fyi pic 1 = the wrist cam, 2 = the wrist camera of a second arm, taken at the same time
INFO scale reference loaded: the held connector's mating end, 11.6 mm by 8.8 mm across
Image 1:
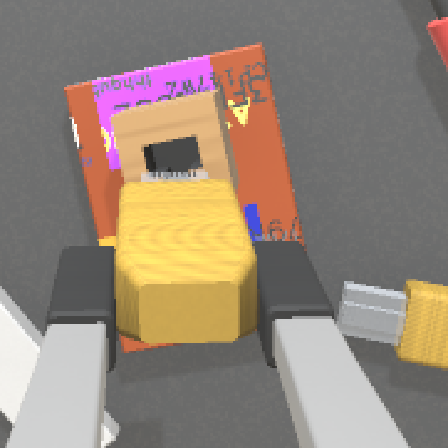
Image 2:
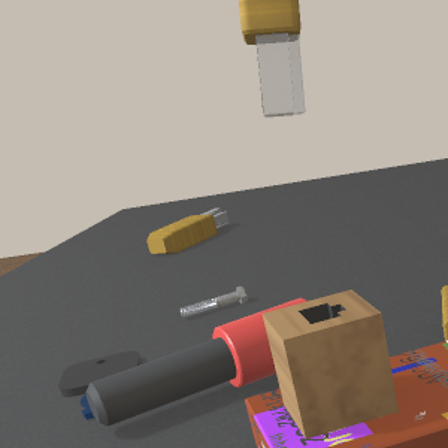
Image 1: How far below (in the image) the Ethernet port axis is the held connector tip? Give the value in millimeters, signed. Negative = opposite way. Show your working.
Tip at (174, 189), Ethernet port at (172, 156)
Gap along the axis ≈ 42.9 mm
Pushed straight in, it lands at (194, 158)
Its miss has a component of 0.8 px toward the bottom of the picture
Scale that way ≈ 4.56 px/mm
Offset = 0.8 / 4.56 = 0.2 mm
Answer: 0.2
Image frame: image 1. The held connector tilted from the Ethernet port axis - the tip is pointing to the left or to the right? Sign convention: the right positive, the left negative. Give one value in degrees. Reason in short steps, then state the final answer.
Tip at (174, 189)
50 mm back along its center line: (186, 296)
If it were straight, that would be at (134, 251)
The difference has a component of 52.2 px to the right
At about 7.78 px/mm, that's 52.2 / 7.78 = 6.7 mm
Its rear end leans asin(6.7 / 50) = 8° that way, so its tip points to the left
Answer: -8
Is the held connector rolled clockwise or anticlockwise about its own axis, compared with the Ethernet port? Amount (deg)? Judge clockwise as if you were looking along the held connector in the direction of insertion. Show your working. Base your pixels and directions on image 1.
Across its tip, its midline runs from (141, 190) to (207, 188)
Matched to the Ethernet port, that would run from (142, 196) to (206, 182)
So it's rolled about 11° clockwise
Answer: 11 deg clockwise
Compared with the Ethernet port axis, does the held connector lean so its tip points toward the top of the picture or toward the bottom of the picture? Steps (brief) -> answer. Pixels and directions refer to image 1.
Tip at (174, 189)
50 mm back along its center line: (186, 296)
If it were straight, that would be at (134, 251)
The difference has a component of 44.5 px toward the bottom of the picture
At about 7.71 px/mm, that's 44.5 / 7.71 = 5.8 mm
Its rear end leans asin(5.8 / 50) = 7° that way, so its tip points toward the top of the picture
Answer: up
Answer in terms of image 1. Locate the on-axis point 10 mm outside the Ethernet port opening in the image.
(167, 162)
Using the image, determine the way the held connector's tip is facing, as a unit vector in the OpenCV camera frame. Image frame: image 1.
[0.02, -0.22, 0.98]
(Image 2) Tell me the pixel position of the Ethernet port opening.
(319, 313)
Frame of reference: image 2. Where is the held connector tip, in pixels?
(279, 115)
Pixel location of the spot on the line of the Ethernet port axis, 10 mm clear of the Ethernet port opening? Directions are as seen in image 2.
(310, 271)
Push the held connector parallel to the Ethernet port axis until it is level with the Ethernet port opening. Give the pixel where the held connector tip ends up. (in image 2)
(319, 307)
